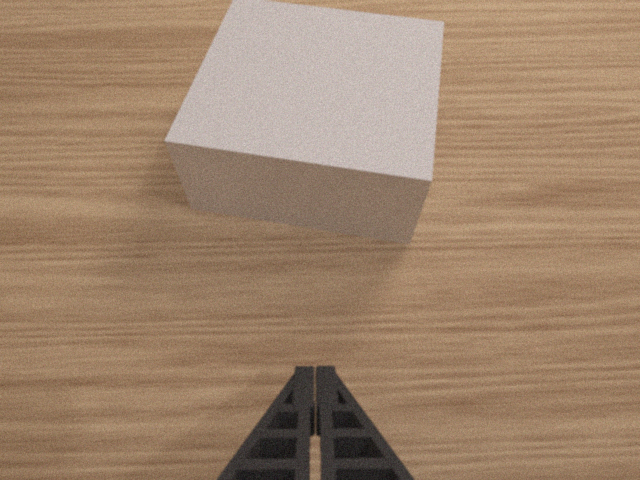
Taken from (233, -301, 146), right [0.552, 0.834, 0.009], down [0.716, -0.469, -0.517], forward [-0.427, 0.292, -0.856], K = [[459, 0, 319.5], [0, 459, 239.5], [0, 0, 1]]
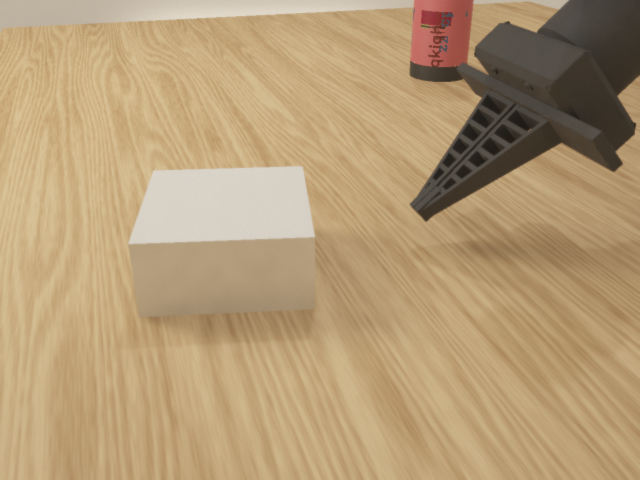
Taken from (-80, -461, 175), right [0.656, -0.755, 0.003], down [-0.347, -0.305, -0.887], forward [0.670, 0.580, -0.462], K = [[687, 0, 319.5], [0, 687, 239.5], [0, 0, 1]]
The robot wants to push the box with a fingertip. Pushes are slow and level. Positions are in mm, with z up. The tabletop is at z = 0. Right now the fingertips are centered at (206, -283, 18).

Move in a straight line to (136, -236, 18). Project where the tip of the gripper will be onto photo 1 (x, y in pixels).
(317, 149)

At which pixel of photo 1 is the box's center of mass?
(318, 114)

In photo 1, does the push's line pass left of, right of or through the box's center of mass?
Through it

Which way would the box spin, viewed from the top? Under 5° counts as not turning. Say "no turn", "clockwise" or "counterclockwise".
no turn
